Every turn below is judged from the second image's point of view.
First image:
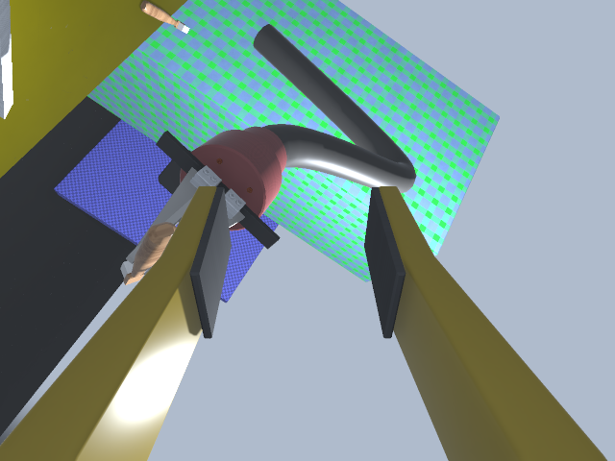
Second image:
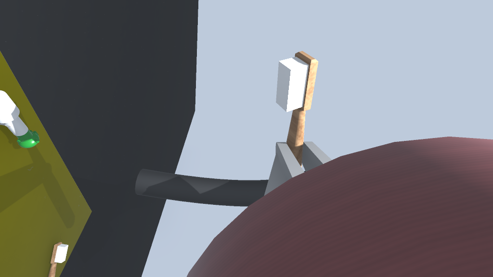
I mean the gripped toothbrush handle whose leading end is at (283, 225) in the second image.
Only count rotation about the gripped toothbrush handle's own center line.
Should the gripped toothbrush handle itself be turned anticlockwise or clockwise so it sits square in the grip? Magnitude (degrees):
Clockwise, 27°
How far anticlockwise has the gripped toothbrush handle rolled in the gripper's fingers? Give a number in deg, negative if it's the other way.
27
